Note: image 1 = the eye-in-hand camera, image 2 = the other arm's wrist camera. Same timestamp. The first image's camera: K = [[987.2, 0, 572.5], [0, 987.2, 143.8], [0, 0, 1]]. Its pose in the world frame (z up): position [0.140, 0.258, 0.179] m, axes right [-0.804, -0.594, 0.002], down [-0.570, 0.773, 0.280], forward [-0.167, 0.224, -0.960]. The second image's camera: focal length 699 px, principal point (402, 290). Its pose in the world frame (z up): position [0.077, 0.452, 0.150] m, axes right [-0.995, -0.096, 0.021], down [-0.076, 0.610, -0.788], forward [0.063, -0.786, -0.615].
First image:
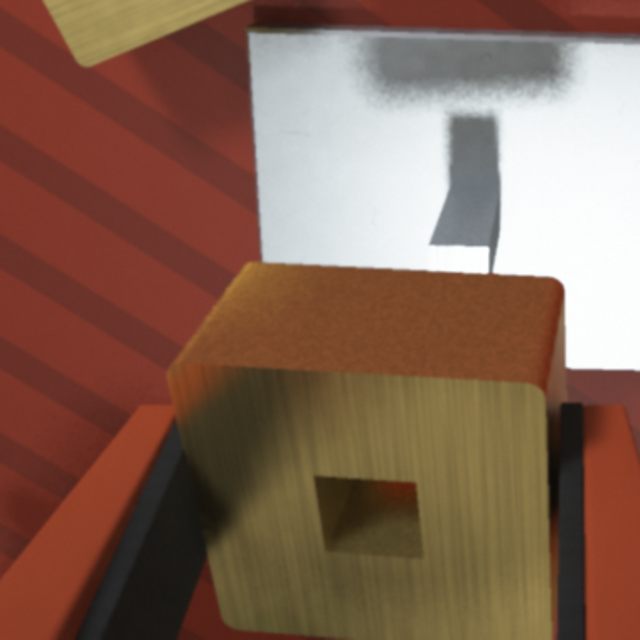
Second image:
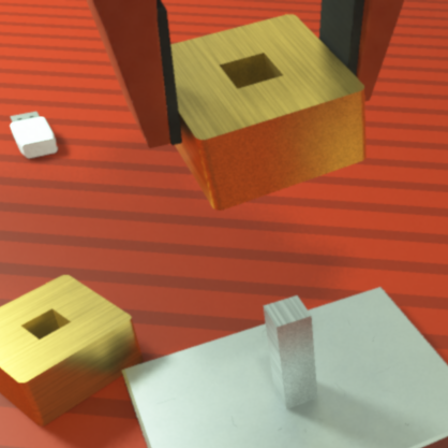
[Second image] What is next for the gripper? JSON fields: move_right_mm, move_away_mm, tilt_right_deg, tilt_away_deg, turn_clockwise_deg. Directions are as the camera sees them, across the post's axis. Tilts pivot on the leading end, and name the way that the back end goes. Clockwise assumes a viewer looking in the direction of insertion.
{"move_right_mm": 1.4, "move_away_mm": -4.6, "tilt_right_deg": 2, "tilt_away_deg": 11, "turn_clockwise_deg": 2}

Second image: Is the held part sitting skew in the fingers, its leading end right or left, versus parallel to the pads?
Right

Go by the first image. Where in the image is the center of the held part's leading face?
(413, 398)

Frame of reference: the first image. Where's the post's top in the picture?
(457, 274)

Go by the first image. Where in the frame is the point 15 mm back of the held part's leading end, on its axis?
(376, 500)

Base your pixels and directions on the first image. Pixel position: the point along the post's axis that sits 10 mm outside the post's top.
(450, 302)

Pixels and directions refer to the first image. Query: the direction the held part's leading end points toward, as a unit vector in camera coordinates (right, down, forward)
[0.10, -0.43, 0.90]

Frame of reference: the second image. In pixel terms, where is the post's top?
(287, 310)

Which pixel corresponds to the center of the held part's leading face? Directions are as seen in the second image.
(262, 140)

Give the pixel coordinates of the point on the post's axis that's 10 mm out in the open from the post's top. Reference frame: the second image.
(283, 279)

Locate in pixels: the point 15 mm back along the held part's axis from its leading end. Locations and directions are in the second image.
(252, 80)

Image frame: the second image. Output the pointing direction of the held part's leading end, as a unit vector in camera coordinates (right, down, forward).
[-0.02, 0.66, 0.75]

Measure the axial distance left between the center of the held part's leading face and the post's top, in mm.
44.7 mm

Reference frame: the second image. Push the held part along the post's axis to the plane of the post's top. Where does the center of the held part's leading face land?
(280, 300)

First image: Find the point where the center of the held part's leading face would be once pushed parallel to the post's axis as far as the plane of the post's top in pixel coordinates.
(457, 246)
